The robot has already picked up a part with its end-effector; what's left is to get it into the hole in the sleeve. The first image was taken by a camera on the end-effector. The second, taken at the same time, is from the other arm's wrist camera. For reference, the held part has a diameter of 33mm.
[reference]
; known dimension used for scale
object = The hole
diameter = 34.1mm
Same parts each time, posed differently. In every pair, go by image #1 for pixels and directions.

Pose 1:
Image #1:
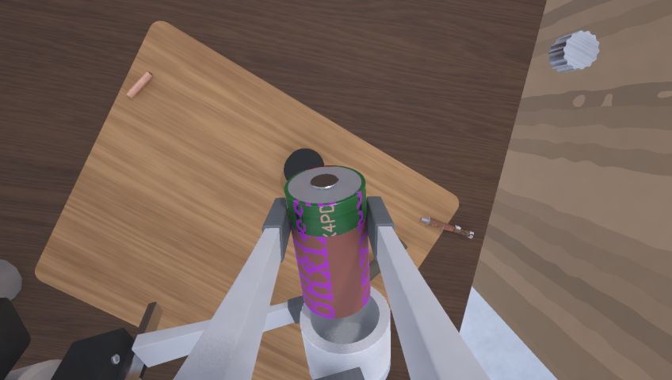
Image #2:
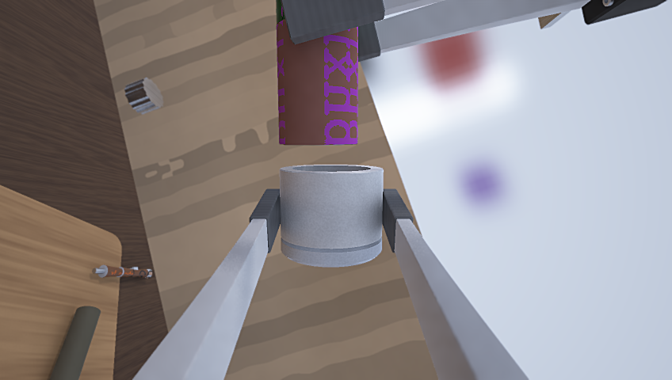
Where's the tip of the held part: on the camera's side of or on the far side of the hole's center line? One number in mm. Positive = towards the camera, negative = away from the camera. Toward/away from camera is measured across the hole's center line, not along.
-5.2
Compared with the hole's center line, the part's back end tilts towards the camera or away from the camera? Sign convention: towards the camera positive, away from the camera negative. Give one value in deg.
0
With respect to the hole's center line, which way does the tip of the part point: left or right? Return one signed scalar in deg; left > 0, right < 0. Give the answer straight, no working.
0

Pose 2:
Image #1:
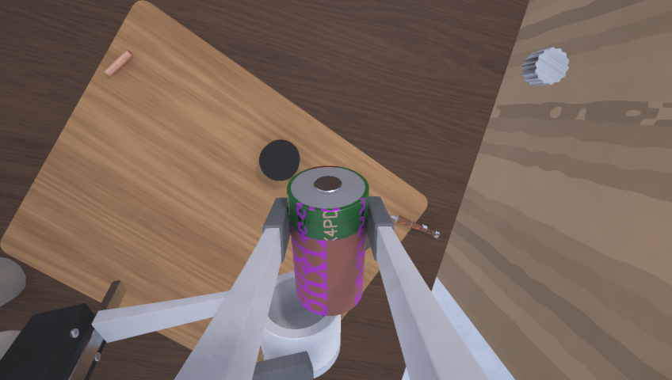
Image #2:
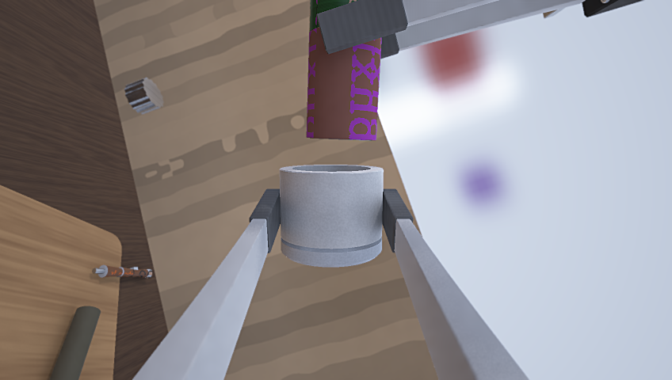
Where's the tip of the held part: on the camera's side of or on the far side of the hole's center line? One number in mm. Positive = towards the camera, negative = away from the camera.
3.9
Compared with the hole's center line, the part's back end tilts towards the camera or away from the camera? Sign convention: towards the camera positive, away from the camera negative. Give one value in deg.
2
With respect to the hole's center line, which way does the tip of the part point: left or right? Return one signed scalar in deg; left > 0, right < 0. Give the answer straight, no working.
0

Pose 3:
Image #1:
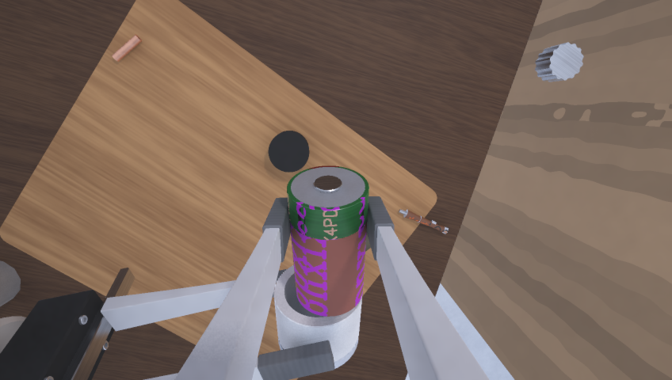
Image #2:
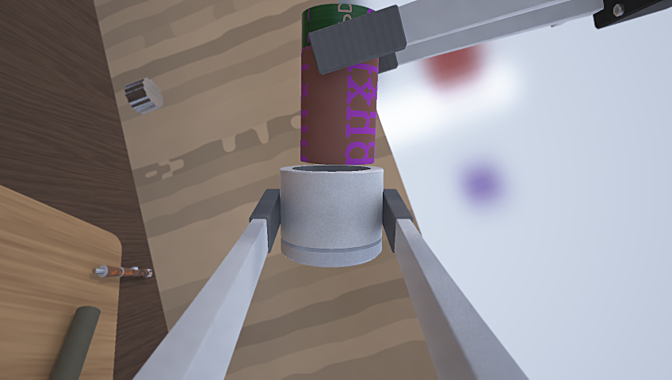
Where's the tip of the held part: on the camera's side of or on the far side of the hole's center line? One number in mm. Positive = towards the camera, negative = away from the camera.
2.0
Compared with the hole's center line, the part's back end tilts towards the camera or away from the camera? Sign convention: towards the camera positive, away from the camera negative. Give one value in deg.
1
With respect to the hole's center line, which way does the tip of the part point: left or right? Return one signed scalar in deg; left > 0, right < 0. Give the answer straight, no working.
-1

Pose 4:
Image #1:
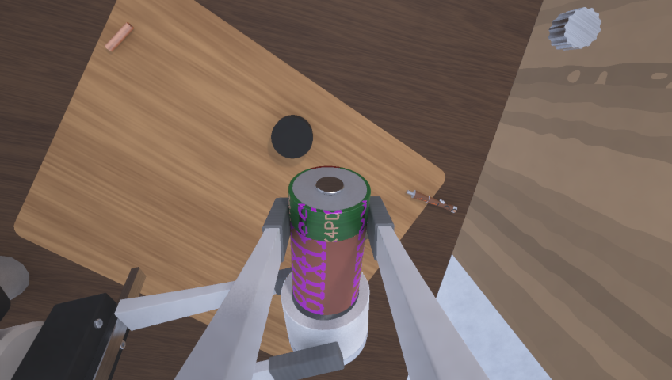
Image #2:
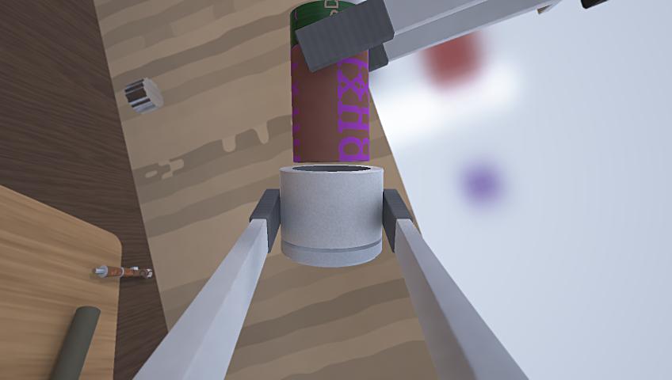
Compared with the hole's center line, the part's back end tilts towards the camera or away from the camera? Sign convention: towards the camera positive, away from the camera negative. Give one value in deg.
-1
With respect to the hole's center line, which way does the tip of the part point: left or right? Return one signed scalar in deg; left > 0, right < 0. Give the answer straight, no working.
4

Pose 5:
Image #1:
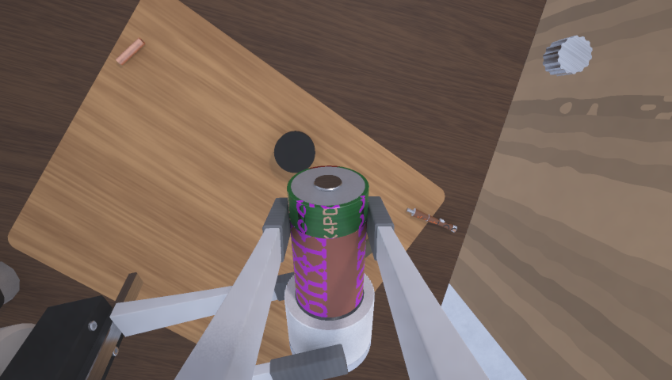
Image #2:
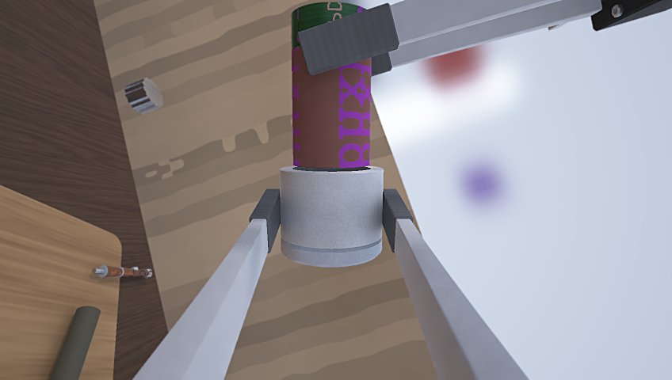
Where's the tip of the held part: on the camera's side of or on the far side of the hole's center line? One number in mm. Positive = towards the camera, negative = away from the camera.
0.0
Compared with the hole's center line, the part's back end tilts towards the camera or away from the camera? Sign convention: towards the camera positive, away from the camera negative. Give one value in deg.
0
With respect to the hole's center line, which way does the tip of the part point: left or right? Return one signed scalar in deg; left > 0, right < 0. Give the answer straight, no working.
0
